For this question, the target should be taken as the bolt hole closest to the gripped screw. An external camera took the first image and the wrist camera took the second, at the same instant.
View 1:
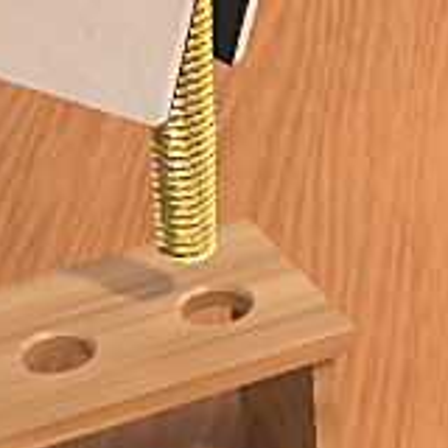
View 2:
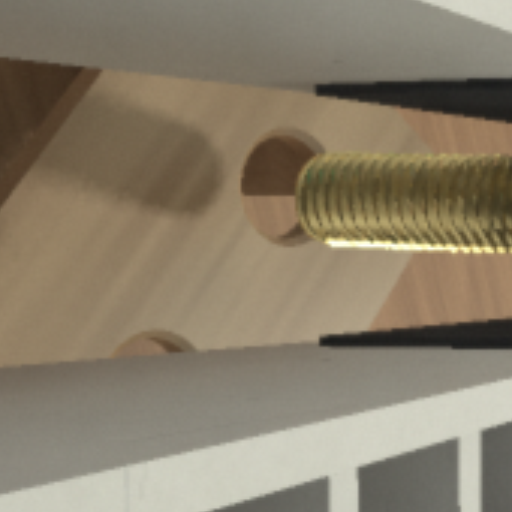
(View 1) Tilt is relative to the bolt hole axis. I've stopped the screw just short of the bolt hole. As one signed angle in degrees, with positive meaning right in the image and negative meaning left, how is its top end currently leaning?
4°
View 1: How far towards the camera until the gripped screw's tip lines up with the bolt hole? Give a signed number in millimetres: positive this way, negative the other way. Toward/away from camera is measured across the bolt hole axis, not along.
0.5
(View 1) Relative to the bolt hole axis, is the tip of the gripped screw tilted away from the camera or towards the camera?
away
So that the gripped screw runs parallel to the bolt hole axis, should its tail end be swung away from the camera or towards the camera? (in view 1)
away
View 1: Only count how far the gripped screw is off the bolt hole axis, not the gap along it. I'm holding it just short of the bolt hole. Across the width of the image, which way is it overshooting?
To the left.
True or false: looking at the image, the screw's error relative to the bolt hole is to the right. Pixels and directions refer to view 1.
False
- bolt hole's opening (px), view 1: x=214, y=304
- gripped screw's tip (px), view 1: x=186, y=247
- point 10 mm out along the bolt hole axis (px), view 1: x=207, y=235
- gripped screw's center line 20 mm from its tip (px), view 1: x=181, y=102
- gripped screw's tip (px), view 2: x=326, y=198
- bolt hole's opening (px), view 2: x=289, y=187
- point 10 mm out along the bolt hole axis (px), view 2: x=364, y=186
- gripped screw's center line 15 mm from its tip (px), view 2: x=461, y=202
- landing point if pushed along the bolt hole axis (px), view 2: x=264, y=198
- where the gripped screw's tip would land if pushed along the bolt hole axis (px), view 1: x=192, y=304
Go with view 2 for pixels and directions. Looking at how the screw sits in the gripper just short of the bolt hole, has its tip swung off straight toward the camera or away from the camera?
Its tip has swung 5° toward the camera.
